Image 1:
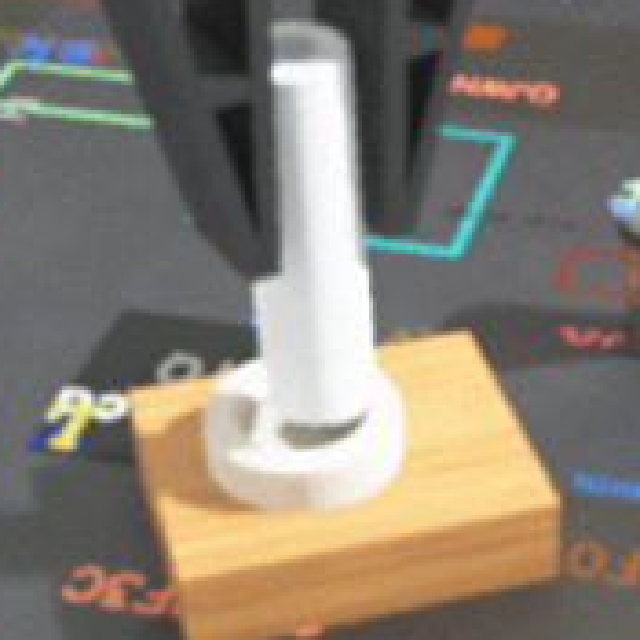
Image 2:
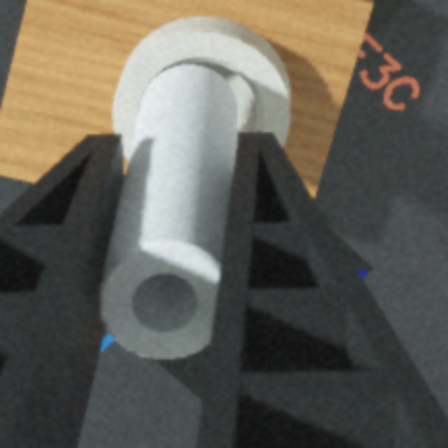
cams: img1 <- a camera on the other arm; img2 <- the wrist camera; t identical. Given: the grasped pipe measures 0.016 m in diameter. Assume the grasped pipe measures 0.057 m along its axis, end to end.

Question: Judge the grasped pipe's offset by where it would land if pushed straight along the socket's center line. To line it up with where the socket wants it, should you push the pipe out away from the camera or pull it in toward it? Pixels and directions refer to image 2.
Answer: Push out
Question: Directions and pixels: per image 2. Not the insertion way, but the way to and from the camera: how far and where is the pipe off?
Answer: 2.8 mm too close to the camera
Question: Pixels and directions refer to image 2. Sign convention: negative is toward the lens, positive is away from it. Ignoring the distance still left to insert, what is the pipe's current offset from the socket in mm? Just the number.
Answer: -2.8
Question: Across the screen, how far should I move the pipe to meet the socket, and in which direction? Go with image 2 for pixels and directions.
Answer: 2.2 mm to the right
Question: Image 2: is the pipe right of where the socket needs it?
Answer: no
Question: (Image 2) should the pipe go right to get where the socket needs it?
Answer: yes
